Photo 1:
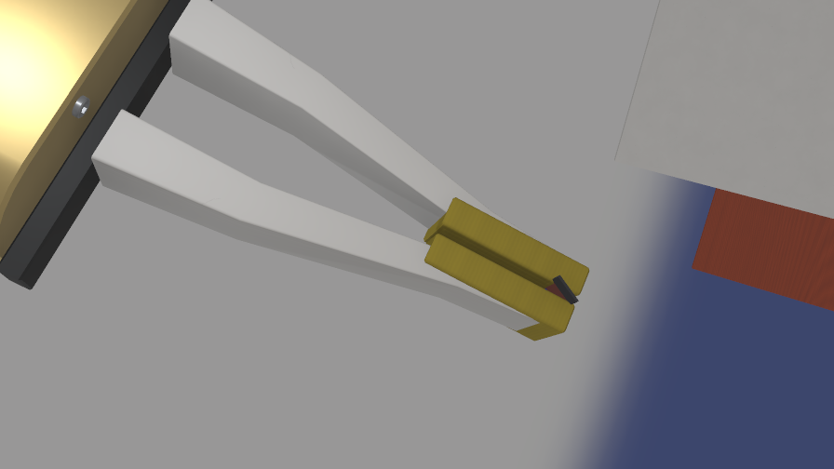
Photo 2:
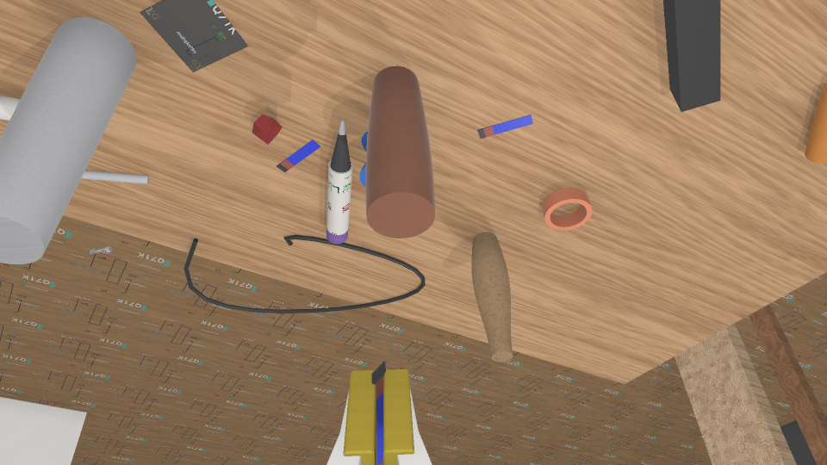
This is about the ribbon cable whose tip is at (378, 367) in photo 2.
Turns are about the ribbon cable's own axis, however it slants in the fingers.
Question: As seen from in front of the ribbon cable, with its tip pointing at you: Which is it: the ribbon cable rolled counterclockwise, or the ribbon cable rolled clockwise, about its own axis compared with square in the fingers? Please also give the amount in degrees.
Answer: Clockwise, 28 degrees

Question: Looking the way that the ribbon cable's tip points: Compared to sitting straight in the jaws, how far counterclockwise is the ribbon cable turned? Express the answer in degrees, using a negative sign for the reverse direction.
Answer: 28

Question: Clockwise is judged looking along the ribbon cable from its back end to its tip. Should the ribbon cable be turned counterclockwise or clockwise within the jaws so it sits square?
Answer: Clockwise

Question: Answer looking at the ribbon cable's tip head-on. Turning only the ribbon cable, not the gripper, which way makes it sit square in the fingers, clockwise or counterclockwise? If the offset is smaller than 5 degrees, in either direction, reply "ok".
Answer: Counterclockwise
